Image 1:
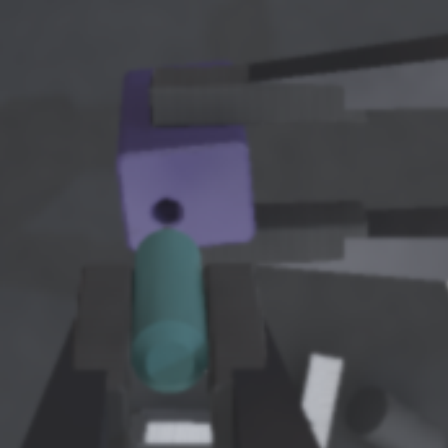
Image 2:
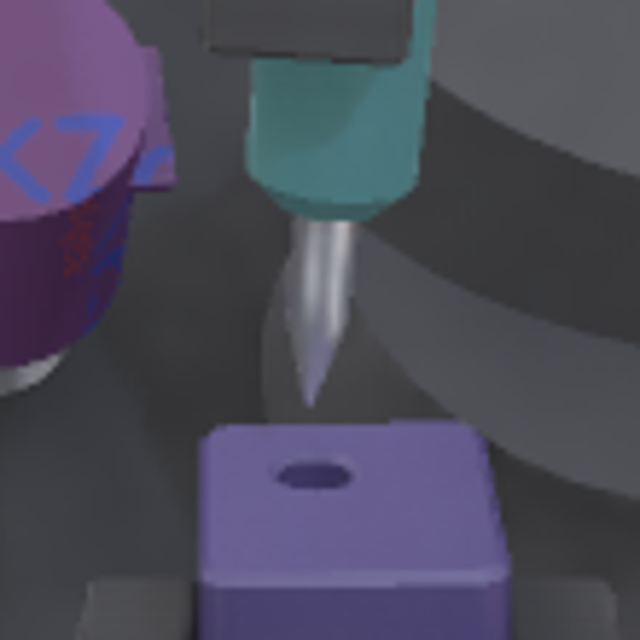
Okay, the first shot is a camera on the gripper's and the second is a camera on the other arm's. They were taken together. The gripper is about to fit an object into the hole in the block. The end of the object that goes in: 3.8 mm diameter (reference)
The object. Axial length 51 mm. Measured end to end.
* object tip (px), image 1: (166, 226)
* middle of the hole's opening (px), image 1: (166, 212)
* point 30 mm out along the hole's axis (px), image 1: (167, 298)
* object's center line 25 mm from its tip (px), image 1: (168, 284)
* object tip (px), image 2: (308, 402)
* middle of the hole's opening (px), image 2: (314, 469)
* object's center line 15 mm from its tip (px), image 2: (331, 174)
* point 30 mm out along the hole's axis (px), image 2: (313, 2)
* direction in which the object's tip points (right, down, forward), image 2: [-0.10, 0.88, 0.47]
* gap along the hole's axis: 0.0046 m
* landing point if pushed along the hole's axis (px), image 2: (309, 469)
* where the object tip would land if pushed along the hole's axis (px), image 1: (166, 214)
